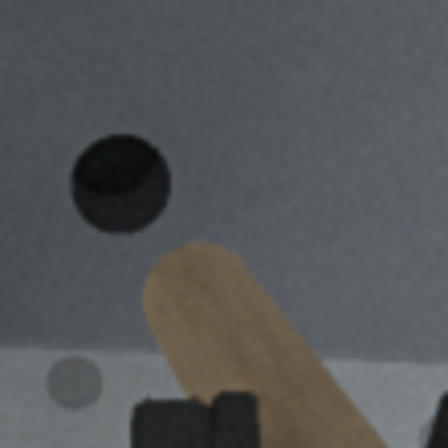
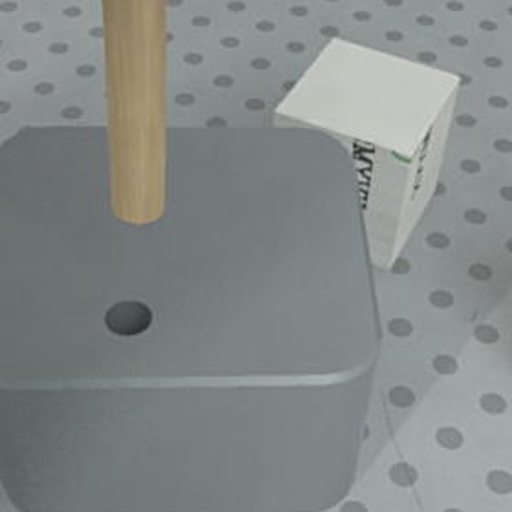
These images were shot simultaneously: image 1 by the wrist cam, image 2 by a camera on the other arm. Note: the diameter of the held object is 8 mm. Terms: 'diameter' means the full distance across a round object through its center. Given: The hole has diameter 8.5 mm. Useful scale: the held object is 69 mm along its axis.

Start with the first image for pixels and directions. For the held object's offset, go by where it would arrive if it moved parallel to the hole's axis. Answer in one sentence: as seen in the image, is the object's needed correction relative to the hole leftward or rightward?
Its needed correction is leftward.
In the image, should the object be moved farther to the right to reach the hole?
No
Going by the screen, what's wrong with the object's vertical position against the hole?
It's low
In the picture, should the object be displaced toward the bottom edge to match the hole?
No
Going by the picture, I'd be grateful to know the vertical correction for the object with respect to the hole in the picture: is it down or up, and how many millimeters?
Up, 3 mm
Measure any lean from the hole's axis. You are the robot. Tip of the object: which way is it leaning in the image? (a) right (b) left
b
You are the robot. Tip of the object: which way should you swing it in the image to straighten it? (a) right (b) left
a
